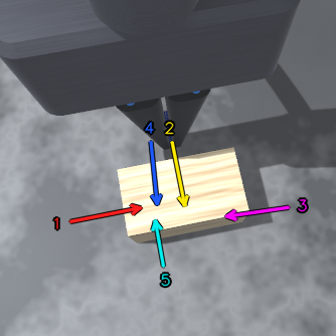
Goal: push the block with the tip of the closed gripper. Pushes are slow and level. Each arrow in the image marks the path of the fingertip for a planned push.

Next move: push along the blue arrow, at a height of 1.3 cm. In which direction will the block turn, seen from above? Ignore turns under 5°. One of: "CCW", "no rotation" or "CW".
CCW
